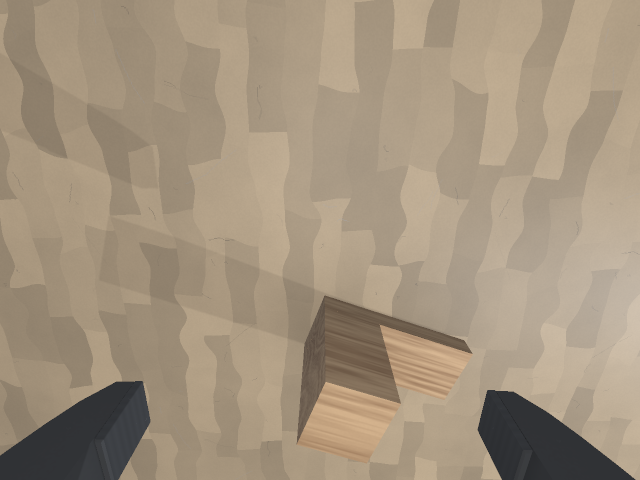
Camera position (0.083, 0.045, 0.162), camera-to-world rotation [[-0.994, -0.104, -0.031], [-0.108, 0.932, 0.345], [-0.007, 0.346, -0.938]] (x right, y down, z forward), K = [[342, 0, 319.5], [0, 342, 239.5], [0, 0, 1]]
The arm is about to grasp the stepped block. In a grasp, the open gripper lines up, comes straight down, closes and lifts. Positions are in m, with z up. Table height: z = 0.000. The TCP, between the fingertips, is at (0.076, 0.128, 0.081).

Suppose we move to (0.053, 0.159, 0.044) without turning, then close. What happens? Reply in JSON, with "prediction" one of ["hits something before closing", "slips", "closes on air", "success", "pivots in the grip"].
{"prediction": "success"}

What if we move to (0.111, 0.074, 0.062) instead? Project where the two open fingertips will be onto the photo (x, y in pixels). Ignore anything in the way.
(48, 199) and (389, 208)

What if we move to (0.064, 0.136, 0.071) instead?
(197, 396) and (494, 403)

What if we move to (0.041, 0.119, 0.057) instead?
(273, 337) and (551, 344)

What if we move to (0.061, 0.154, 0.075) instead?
(204, 445) and (494, 452)

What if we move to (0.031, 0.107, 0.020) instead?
(308, 268) and (532, 274)

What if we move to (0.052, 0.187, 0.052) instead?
(242, 455) and (469, 461)
